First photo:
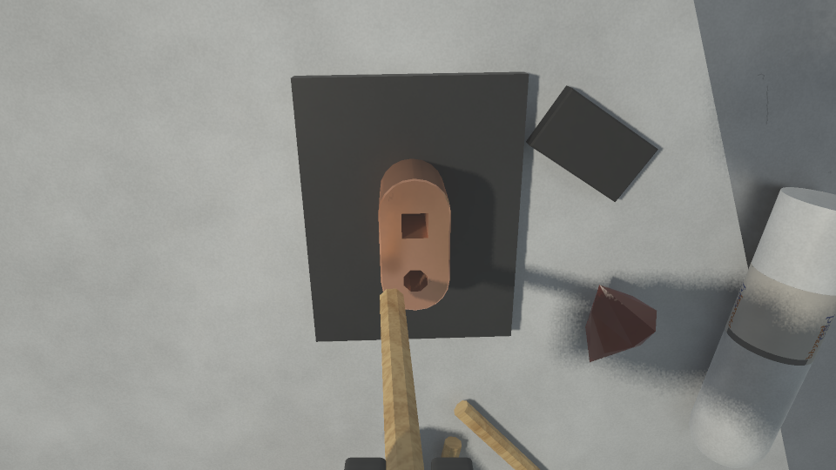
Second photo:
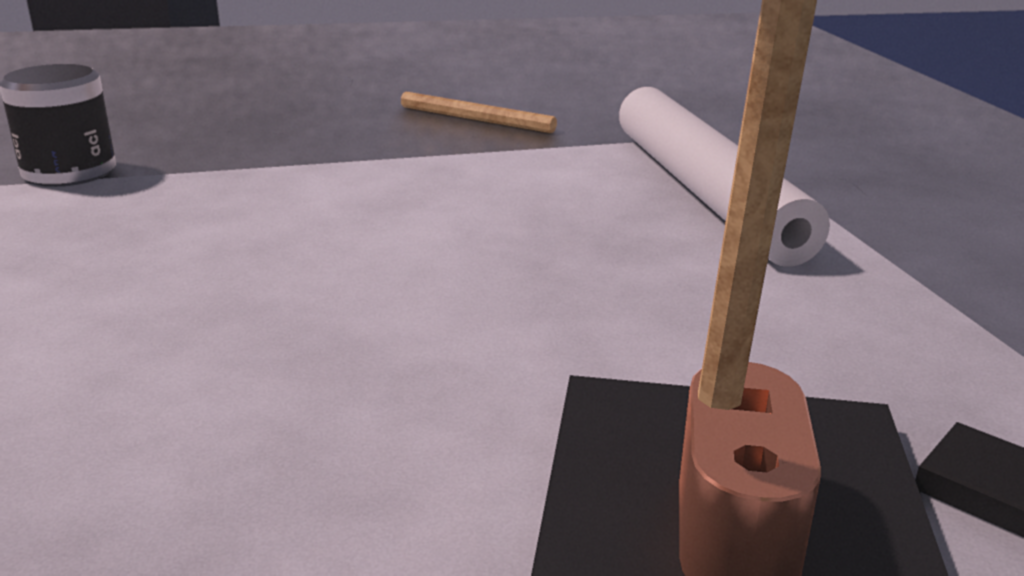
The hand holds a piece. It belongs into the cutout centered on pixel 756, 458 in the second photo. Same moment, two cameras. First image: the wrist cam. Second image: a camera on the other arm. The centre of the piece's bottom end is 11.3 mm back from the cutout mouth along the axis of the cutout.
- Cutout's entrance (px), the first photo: (415, 280)
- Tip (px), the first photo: (391, 299)
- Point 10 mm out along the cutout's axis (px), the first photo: (416, 296)
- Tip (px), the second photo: (719, 397)
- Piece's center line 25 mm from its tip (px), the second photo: (743, 260)
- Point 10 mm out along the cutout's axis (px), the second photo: (763, 408)
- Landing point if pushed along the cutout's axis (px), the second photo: (711, 453)
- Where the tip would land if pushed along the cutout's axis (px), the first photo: (391, 281)
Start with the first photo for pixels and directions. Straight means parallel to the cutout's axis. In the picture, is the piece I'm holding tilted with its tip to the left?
Yes
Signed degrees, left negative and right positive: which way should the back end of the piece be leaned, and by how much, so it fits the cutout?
-2°
